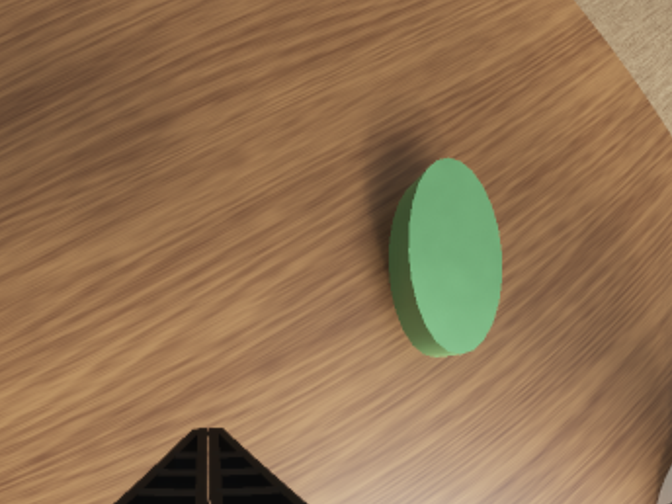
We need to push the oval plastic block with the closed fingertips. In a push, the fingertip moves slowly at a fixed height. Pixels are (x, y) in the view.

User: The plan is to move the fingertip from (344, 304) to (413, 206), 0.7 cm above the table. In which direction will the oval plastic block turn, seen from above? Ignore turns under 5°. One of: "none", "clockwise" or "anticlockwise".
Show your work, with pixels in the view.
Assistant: In the view, it goes mostly up.
The center of mass is at (444, 259). Projected to the push's height, it's at (438, 262).
The push's line passes left of the center of mass.
Pushing up, left of the center of mass, turns it clockwise.
Answer: clockwise
